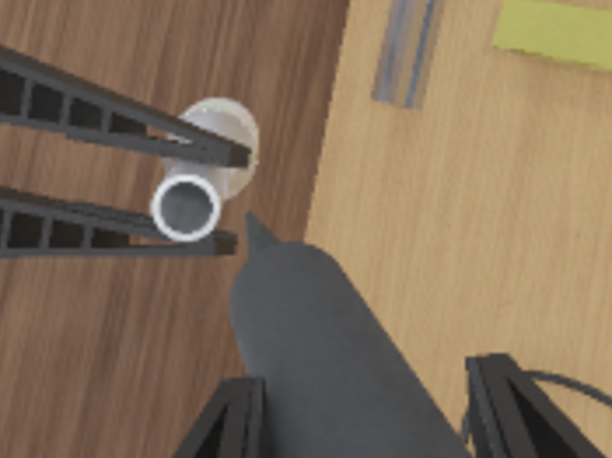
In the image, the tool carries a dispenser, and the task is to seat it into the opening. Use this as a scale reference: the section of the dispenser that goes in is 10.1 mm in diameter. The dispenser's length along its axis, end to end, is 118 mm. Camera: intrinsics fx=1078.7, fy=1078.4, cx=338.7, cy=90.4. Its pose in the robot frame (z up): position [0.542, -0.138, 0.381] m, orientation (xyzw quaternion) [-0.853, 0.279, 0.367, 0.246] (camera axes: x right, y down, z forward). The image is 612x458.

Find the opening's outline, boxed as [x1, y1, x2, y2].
[159, 181, 212, 234]
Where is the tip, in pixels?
[249, 216]
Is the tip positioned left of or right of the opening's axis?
Right
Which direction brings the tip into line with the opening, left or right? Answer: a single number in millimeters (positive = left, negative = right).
13
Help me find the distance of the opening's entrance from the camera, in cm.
21.8 cm
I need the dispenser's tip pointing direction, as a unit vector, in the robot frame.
[-0.50, 0.76, -0.41]
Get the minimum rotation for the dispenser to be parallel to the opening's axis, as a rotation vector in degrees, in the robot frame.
[-7, -5, -1]
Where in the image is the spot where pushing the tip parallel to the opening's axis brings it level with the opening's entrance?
[251, 205]
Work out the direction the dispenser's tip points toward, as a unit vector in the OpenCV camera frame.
[-0.20, -0.13, 0.97]
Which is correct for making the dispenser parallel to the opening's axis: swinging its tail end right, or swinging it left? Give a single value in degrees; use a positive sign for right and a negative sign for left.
-9
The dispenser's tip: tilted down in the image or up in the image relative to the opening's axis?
Up
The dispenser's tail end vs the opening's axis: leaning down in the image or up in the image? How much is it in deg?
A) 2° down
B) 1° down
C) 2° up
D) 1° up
A
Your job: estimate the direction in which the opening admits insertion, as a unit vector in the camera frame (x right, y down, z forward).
[-0.05, -0.09, 0.99]
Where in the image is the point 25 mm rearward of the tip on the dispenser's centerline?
[266, 253]
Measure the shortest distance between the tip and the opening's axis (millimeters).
13
